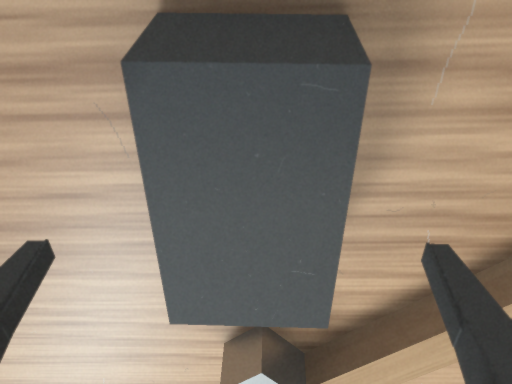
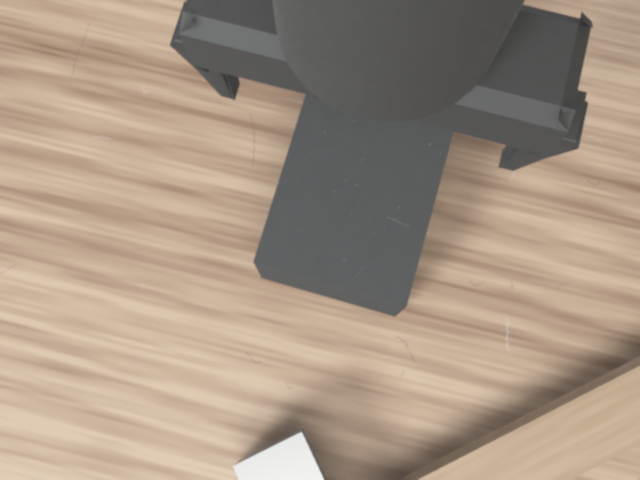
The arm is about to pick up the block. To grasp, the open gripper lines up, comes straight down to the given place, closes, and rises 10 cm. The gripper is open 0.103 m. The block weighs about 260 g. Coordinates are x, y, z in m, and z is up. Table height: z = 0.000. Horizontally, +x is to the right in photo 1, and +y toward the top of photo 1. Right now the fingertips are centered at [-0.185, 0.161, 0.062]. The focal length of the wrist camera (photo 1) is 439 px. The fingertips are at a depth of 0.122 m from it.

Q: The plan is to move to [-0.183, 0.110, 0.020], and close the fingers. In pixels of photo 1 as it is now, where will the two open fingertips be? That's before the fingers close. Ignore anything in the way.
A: [129, 262] and [372, 264]

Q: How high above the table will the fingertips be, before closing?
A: 0.020 m

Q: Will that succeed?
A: Yes
